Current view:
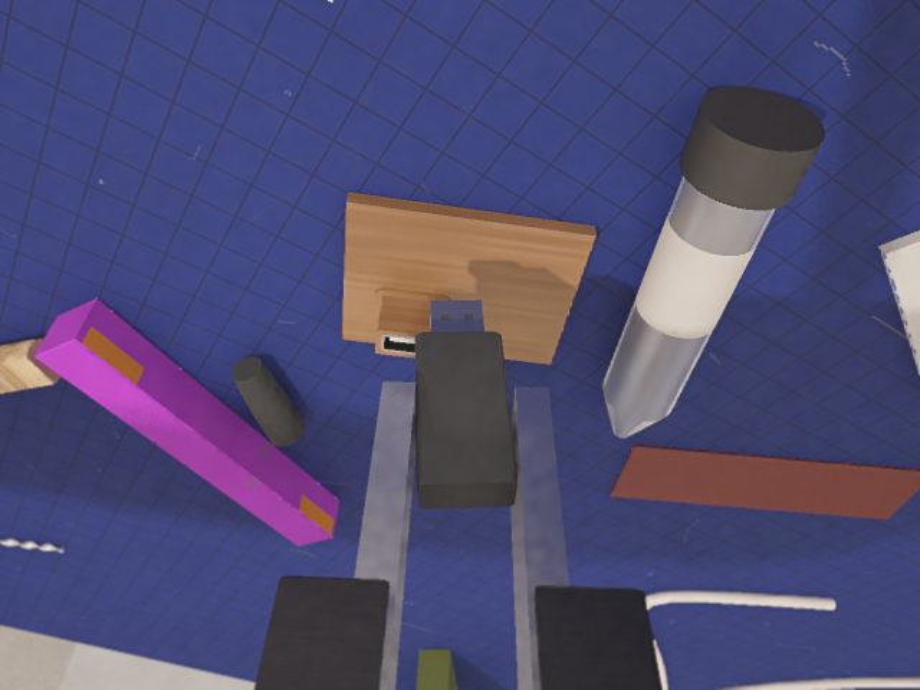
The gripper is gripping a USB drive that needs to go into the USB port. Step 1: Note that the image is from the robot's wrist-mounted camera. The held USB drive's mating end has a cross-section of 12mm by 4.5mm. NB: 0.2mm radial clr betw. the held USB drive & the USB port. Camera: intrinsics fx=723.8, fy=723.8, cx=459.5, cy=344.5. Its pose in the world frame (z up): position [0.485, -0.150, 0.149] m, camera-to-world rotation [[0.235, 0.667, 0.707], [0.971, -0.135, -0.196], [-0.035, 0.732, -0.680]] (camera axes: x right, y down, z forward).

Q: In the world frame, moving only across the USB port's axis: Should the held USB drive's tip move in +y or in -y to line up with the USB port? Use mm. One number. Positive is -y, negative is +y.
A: +18.4

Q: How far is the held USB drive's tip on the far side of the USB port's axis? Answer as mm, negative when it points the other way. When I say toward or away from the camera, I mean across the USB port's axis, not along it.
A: -24.6

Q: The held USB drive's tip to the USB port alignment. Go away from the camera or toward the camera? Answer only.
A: away

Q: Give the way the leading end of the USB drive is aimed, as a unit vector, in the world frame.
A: [-0.03, -0.08, -1.00]

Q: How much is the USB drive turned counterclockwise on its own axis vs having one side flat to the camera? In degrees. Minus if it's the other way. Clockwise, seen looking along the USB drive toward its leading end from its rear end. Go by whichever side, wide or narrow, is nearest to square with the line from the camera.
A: -4

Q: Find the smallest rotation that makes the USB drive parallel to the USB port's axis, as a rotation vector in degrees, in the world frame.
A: [4, -2, 0]

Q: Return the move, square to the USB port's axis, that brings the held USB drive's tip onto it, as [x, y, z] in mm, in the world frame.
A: [19.8, -18.4, 0.0]

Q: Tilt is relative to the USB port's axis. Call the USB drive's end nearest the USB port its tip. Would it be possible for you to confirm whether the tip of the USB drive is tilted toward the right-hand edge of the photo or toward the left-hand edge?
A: It is tilted toward the left-hand edge.

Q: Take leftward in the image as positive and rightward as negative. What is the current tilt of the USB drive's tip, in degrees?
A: 5°

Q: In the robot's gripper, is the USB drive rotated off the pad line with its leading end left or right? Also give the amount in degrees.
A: left, 4 deg
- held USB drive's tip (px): (455, 306)
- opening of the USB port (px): (407, 345)
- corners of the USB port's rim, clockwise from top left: (384, 336), (432, 342), (429, 354), (383, 348)
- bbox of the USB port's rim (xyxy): [383, 336, 432, 354]
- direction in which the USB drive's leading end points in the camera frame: [-0.05, -0.74, 0.67]
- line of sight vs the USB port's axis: 48 deg
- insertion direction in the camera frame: [0.04, -0.73, 0.68]
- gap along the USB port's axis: 9.0 mm
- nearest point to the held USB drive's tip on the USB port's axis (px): (404, 371)
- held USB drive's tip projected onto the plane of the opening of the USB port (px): (457, 280)
